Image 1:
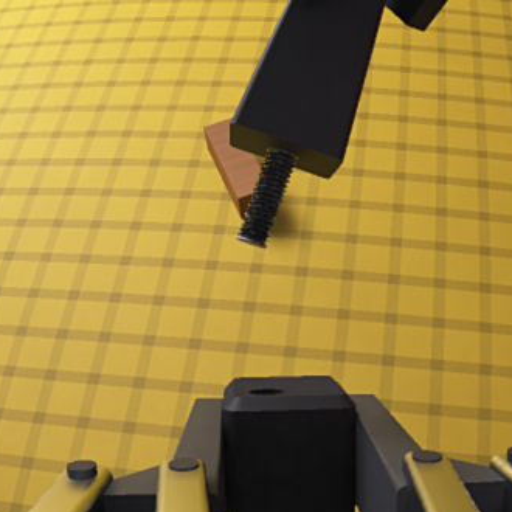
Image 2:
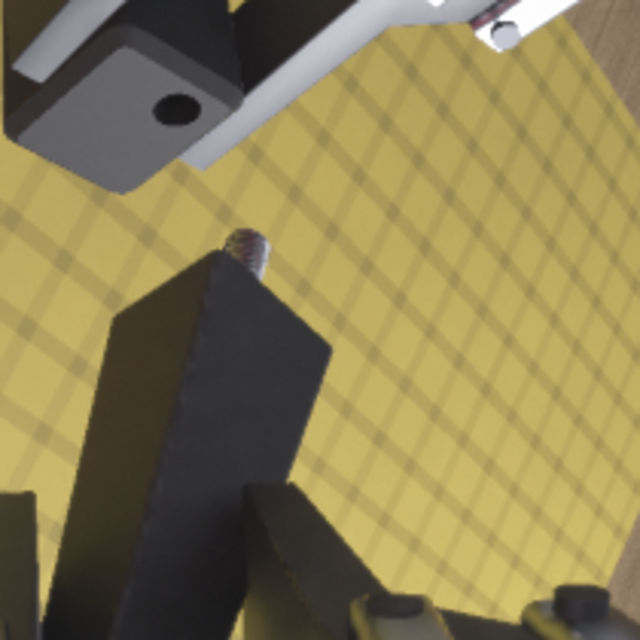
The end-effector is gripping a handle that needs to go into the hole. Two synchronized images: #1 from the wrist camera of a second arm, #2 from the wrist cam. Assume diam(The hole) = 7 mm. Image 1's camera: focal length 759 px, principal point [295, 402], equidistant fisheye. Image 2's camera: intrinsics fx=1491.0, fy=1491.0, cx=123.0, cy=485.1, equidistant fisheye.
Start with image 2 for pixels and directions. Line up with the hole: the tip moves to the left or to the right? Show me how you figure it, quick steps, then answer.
Tip at [247, 244], hole at [177, 110]
Gap along the axis ≈ 28.4 mm
Pushed straight in, it lands at [226, 90]
Its miss has a component of 51.9 px to the right
Scale that way ≈ 7.01 px/mm
Offset = 51.9 / 7.01 = 7.4 mm
Answer: left

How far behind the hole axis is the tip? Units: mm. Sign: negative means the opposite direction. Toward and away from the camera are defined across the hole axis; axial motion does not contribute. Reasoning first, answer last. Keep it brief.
Image 2: tip at [247, 244], hole at [177, 110]
Image 1: tip at [250, 243], hole at [266, 391]
Let g be the gap along the axis, d the offset away from image 2's camera, and s the offset to the right in image 2
s ≈ 7.4 mm
In image 2 it looks 18.3 mm out along the axis: 0.72 g + 0.69 d - 0.02 s = 18.3
In image 1 it looks 26.6 mm out along the axis: 0.99 g + 0.11 d - 0.13 s = 26.6
Solving: g = 28.1 mm, d = -2.6 mm
Answer: -2.6

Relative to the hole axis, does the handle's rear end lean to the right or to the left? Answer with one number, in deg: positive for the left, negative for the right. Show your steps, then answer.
Tip at [247, 244]
50 mm back along its center line: [162, 537]
If it were straight, that would be at [290, 592]
The difference has a component of 121.1 px to the left
At about 9.06 px/mm, that's 121.1 / 9.06 = 13.4 mm
Its rear end leans asin(13.4 / 50) = 16° that way, so its tip points to the right
Answer: 16

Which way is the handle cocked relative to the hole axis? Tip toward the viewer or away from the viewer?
away
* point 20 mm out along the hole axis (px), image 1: [265, 288]
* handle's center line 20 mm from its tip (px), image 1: [287, 141]
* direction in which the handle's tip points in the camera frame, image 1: [-0.32, 0.94, 0.10]
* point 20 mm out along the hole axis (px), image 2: [188, 216]
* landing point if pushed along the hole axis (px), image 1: [253, 399]
